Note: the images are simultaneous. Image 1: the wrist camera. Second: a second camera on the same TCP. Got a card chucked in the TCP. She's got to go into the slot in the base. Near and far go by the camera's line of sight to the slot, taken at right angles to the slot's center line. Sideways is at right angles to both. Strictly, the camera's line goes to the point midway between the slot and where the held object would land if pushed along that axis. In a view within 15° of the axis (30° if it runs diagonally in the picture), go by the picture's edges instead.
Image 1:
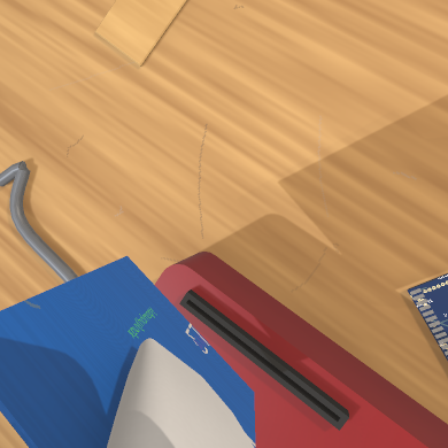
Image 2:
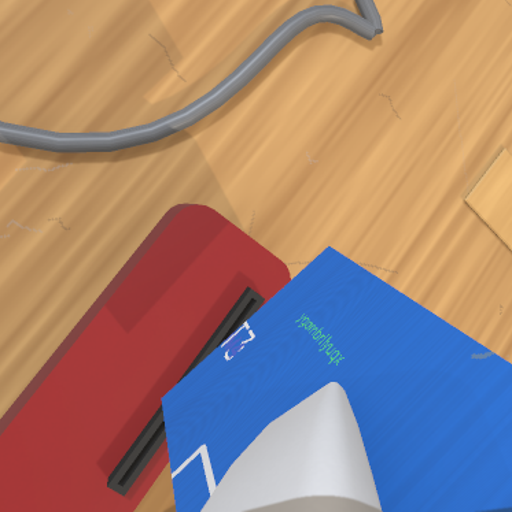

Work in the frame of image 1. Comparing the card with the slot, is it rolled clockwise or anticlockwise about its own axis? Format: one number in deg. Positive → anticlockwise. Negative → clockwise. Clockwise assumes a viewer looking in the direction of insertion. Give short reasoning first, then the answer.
Across its tip, its midline runs from (129, 259) to (249, 389)
Matched to the slot, that would run from (119, 271) to (260, 376)
So it's rolled about 11° clockwise
=> -11
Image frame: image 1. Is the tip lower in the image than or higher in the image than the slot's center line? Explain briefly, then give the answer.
Tip at (187, 322), slot at (258, 356)
Gap along the axis ≈ 11.0 mm
Pushed straight in, it lands at (196, 313)
Its miss has a component of 37.3 px toward the top of the picture
Scale that way ≈ 3.22 px/mm
Offset = 37.3 / 3.22 = 11.6 mm
=> higher
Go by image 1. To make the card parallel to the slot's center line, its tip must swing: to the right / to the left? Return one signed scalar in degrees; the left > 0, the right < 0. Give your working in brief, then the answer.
Tip at (187, 322)
20 mm back along its center line: (176, 342)
If it were straight, that would be at (165, 342)
The difference has a component of 11.0 px to the right
At about 3.7 px/mm, that's 11.0 / 3.7 = 3.0 mm
Its rear end leans asin(3.0 / 20) = 9° that way, so its tip points to the left
=> -9
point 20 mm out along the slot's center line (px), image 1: (248, 382)
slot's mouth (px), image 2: (190, 388)
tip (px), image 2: (249, 320)
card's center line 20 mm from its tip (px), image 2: (269, 353)
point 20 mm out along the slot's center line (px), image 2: (200, 417)
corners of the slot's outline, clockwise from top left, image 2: (250, 299), (255, 303), (124, 484), (119, 480)
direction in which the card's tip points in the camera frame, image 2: [-0.34, -0.12, 0.93]
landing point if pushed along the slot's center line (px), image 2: (240, 311)
